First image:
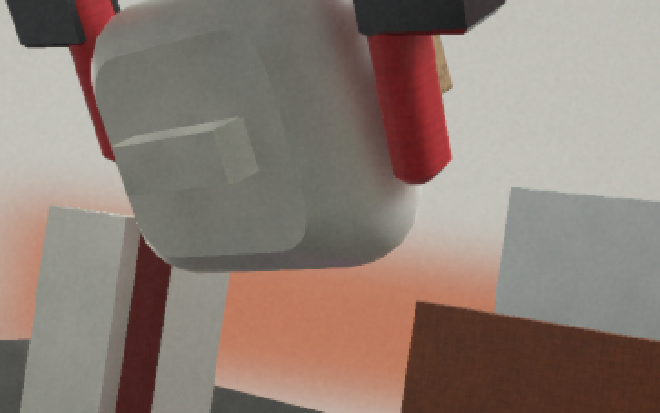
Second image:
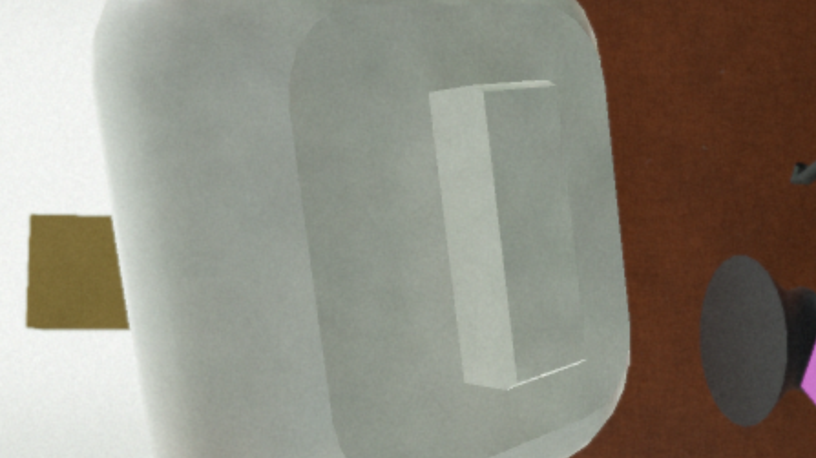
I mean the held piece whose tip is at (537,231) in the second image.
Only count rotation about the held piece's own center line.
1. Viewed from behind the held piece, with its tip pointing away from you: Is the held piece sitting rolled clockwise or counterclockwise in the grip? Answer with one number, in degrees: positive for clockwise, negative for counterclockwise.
9

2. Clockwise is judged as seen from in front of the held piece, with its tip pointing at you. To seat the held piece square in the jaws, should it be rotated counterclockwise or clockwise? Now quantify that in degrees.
Clockwise, 9°
